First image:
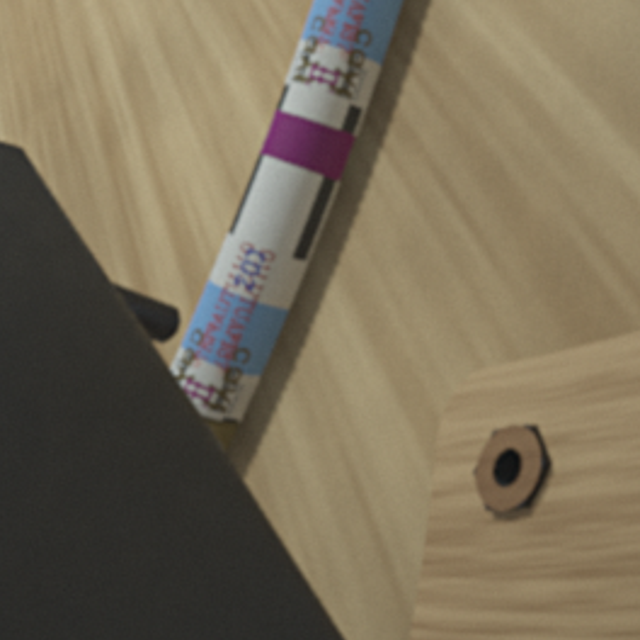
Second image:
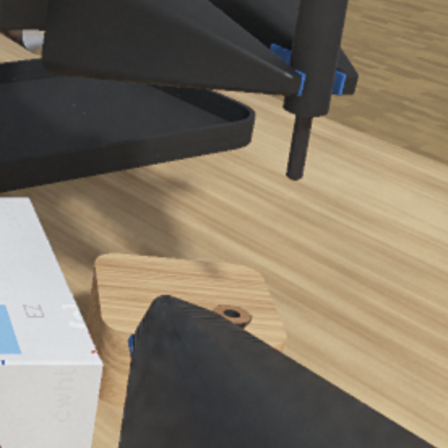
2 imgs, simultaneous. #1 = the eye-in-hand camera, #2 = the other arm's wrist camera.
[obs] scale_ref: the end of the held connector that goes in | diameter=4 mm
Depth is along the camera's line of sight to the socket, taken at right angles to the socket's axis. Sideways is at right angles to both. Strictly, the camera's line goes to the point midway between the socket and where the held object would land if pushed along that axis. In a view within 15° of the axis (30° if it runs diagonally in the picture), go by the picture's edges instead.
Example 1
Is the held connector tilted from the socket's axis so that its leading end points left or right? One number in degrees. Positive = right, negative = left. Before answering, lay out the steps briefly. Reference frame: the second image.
Leading end at (293, 178)
30 mm back along its center line: (313, 59)
If it were straight, that would be at (318, 57)
The difference has a component of 4.8 px left
At about 4.56 px/mm, that's 4.8 / 4.56 = 1.1 mm
Its back end leans asin(1.1 / 30) = 2° that way, so its leading end points right
=> 2
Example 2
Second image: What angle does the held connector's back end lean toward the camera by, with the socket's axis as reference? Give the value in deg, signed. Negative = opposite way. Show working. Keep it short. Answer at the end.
Leading end at (293, 178)
30 mm back along its center line: (313, 59)
If it were straight, that would be at (318, 57)
The difference has a component of 2.6 px toward the camera
At about 1.13 px/mm, that's 2.6 / 1.13 = 2.3 mm
Its back end leans asin(2.3 / 30) = 4° that way, so its leading end points away from the camera
=> 4
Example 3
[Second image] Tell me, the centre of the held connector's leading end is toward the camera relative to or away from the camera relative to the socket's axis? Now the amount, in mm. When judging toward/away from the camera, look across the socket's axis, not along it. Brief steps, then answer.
The second image: leading end at (293, 178), socket at (231, 313)
The first image: leading end at (172, 326), socket at (507, 467)
Let g be the gap along the axis, d the offset away from the second image's camera, and s the offset to the right in the second image
s ≈ 8.2 mm
In the second image it looks 34.9 mm out along the axis: 0.89 g + 0.46 d - 0.01 s = 34.9
In the first image it looks -7.7 mm across the axis (down is positive): 1.0 d - 0.07 s = -7.7
Solving: g = 43.0 mm, d = -7.1 mm
=> toward, 7.1 mm
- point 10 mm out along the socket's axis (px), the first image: (445, 458)
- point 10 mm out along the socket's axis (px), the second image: (238, 280)
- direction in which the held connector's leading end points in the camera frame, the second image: [0.00, 0.88, 0.47]
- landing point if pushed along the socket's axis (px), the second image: (261, 333)
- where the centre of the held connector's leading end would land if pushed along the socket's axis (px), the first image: (475, 397)
